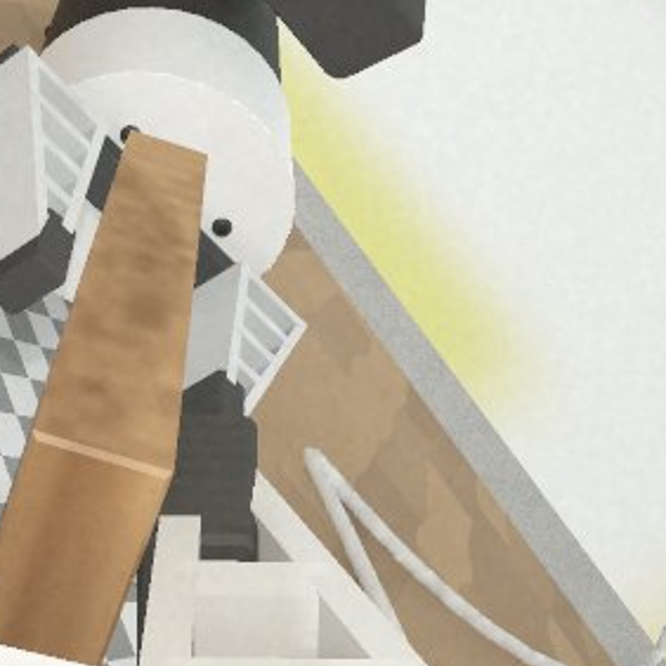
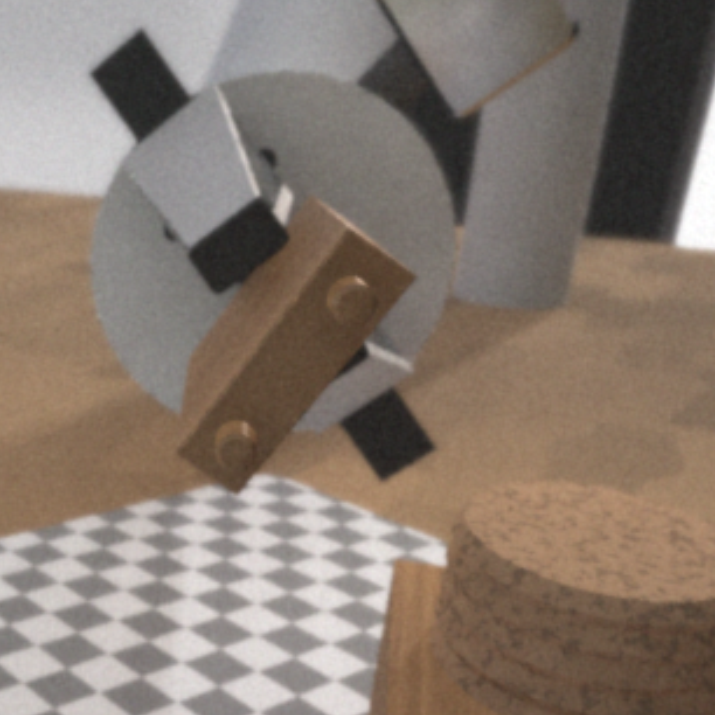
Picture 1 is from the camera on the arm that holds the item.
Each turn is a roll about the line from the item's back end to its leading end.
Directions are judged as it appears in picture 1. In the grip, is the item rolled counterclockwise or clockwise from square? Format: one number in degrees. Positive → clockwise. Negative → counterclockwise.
18
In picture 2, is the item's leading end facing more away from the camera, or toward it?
toward
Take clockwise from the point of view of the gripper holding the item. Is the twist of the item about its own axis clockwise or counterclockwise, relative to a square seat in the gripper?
clockwise
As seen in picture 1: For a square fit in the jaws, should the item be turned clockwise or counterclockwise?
counterclockwise
